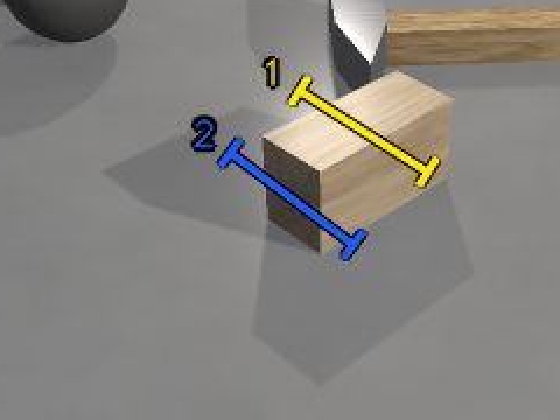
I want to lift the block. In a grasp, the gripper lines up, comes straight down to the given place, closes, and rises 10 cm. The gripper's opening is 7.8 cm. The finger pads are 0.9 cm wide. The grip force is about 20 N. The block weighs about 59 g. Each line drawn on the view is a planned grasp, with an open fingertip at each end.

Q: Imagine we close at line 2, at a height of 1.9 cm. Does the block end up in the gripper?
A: Yes
